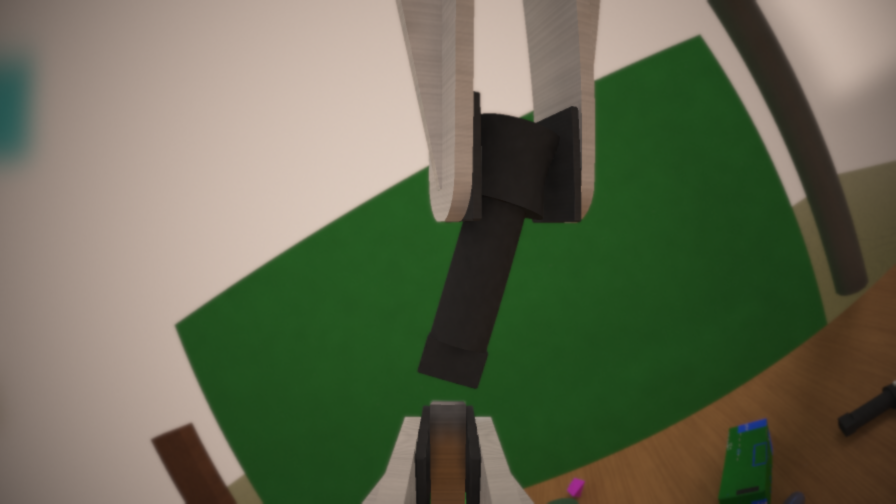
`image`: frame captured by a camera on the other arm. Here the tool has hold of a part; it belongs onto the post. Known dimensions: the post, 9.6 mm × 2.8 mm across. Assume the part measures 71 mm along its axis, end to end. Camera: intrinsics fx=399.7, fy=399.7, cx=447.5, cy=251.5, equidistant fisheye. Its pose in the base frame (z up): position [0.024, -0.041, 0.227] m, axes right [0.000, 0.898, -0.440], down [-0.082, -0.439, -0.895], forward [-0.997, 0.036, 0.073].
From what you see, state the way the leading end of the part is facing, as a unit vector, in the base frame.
[-0.03, -0.67, -0.74]

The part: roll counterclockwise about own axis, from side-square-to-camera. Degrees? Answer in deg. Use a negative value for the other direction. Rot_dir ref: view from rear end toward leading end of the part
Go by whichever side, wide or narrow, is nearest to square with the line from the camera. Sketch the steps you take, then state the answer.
Across its leading end, its midline runs from [418, 368] to [476, 384]
Square to the camera, that would run from [418, 367] to [476, 385]
So it's rolled about 2° counterclockwise
Final answer: 2

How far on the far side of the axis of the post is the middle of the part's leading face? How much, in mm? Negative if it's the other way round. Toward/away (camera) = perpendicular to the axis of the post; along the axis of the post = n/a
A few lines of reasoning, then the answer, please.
Leading end at [447, 376], post at [448, 400]
Gap along the axis ≈ 5.8 mm
Pushed straight on, it lands at [447, 396]
Its miss has a component of 3.8 px away from the camera
Scale that way ≈ 1.1 px/mm
Offset = 3.8 / 1.1 = 3.5 mm
Final answer: 3.5

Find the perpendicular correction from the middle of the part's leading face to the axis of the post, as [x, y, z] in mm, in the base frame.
[3.4, 0.0, -0.1]

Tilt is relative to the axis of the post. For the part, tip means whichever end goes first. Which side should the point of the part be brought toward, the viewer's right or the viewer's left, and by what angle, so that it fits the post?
The viewer's right, 16°

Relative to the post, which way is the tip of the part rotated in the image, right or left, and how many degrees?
Left, 16 degrees

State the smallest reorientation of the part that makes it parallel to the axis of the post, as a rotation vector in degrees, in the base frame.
[16, -1, 0]

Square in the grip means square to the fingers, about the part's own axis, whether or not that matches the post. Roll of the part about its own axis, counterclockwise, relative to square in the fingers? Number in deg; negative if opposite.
-20

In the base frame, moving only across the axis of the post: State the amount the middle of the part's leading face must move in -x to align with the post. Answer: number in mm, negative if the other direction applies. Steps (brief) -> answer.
Move right ≈ 0.1 mm, along [0.00, 0.90, -0.44]
Move away from the camera ≈ -3.4 mm, along [-1.00, 0.01, 0.02]
x: 0.1 × 0.0 + -3.4 × -1.0 = 3.4 mm
Final answer: -3.4

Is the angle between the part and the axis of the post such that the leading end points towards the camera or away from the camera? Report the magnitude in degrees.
away, 1°

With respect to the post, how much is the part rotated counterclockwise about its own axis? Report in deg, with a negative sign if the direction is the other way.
-2
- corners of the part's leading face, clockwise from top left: [420, 364], [476, 380], [477, 389], [416, 372]
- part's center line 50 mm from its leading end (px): [499, 200]
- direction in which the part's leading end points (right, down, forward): [-0.28, 0.96, -0.05]
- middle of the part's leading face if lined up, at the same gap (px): [448, 380]
